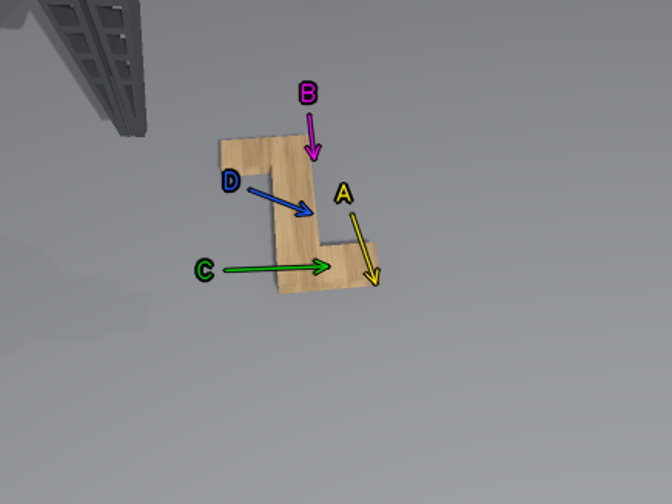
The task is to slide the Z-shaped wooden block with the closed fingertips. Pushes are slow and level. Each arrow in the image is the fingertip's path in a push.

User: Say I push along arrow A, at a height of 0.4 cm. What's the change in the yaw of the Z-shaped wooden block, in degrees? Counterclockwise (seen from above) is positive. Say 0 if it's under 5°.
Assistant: -12
